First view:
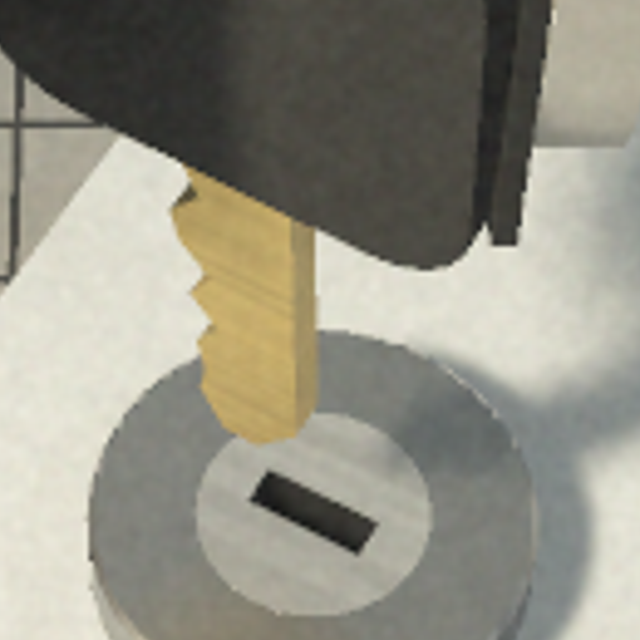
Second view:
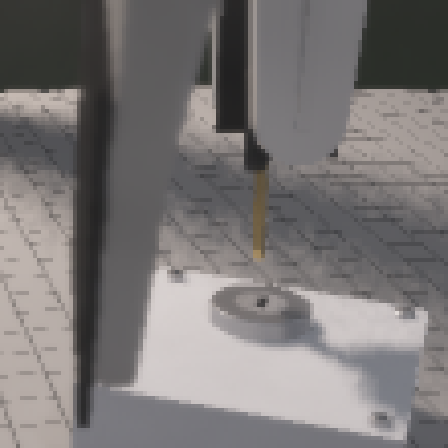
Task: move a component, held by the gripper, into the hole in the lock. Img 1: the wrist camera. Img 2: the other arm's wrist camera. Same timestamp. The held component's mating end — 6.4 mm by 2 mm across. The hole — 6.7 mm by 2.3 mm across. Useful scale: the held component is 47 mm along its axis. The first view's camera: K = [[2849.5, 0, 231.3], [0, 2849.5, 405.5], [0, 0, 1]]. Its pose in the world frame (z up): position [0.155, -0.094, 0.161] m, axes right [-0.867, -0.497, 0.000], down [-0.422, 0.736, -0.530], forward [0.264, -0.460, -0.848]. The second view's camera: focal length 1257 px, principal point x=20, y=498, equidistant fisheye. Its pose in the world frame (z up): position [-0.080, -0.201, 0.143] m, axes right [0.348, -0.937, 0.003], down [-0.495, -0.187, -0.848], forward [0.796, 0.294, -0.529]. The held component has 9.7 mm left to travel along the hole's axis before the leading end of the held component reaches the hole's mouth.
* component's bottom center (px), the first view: x=251, y=421
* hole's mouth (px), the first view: x=313, y=512
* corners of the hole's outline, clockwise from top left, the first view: x=268, y=469, x=379, y=523, x=358, y=556, x=247, y=501
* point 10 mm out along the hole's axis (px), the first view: x=318, y=412
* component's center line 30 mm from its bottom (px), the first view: x=233, y=60
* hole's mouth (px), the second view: x=261, y=302
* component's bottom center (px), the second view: x=258, y=258
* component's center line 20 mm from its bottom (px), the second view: x=261, y=176
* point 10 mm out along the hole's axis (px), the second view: x=265, y=262
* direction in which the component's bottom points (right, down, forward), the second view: [0.04, 0.86, 0.51]
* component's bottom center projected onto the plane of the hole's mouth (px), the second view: x=255, y=296
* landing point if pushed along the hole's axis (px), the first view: x=250, y=518
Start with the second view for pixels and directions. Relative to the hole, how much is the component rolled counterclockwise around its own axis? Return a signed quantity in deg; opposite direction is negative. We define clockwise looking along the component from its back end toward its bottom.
-1.7
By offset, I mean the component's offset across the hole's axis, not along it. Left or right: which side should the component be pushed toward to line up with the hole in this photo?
right
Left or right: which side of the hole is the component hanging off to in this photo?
left
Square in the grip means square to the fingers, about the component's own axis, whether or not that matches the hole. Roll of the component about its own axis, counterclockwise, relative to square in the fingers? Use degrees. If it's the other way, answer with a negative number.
-31.5
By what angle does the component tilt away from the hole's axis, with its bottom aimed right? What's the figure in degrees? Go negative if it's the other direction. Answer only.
+2.8
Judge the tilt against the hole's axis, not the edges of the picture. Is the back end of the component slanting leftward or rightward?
It slants leftward.
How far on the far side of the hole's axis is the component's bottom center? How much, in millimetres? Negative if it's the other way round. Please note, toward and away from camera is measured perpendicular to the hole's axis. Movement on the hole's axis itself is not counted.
+3
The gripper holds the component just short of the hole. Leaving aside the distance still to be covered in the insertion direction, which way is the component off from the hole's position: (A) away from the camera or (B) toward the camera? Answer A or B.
A
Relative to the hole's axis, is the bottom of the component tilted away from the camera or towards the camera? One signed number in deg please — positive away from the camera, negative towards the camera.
-0.8
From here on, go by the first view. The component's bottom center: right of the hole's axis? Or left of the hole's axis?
left
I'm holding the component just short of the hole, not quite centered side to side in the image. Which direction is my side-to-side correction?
Rightward.
